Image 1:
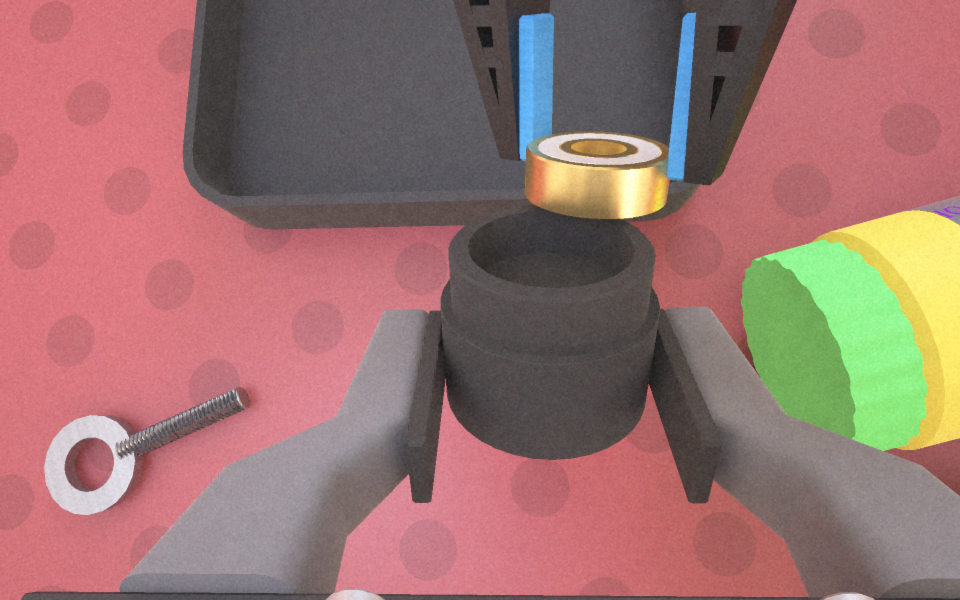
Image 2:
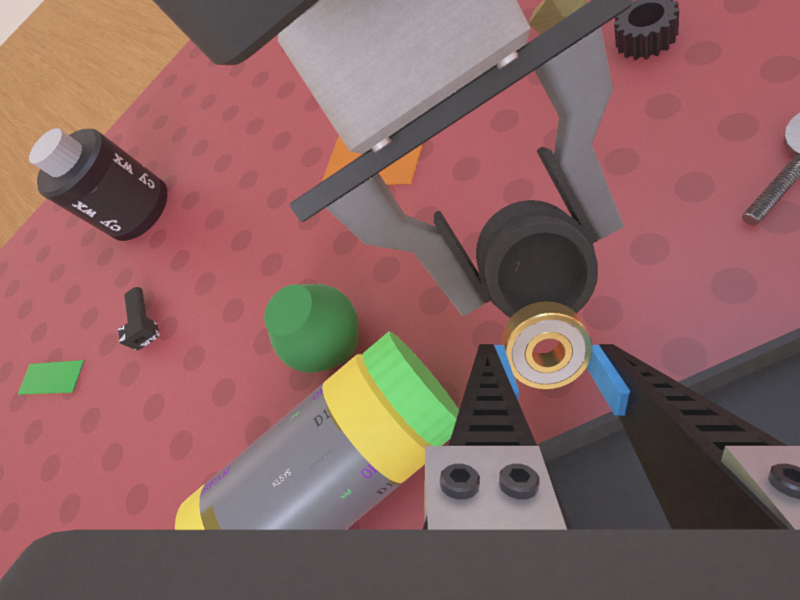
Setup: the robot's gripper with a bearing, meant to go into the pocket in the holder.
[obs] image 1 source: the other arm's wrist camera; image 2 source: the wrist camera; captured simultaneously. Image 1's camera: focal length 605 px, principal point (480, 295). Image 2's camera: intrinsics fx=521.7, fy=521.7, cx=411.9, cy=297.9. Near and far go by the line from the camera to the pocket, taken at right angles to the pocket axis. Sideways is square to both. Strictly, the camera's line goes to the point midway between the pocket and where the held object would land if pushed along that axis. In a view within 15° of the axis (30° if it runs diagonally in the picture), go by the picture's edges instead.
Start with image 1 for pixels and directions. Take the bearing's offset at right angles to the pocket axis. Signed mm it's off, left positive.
-5.7 mm

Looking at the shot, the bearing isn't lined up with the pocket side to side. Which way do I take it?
Left

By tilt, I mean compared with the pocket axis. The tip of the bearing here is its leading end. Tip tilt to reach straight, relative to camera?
4.3° away from the camera.

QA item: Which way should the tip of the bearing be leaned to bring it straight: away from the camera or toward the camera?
The tip should be leaned 4.3° away from the camera.

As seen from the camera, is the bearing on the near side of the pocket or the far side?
far

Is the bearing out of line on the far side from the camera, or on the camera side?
On the far side from the camera, 15.5 mm.
